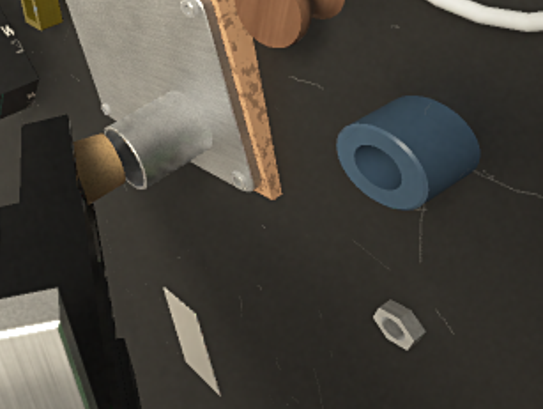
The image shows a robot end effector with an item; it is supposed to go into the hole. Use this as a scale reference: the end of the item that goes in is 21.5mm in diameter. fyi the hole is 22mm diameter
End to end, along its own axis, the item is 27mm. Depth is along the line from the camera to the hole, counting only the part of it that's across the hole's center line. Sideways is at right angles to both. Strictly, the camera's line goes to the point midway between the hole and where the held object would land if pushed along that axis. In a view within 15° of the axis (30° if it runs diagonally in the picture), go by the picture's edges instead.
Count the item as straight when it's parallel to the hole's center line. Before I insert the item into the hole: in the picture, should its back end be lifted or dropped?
Dropped
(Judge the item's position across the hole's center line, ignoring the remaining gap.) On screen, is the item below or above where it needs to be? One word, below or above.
above
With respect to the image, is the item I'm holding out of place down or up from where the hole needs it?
up
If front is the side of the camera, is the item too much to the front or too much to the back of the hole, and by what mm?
Too much to the back, 2.8 mm.
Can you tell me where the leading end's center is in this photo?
[111, 158]
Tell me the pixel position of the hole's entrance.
[123, 158]
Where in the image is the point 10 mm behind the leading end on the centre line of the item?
[86, 169]
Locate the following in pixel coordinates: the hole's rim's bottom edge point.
[141, 187]
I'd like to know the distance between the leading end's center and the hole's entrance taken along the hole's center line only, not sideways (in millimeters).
2.9 mm
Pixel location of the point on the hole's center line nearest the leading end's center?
[117, 162]
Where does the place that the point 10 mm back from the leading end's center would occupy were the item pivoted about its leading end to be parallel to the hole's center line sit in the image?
[88, 171]
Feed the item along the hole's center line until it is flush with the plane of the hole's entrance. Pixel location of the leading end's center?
[118, 154]
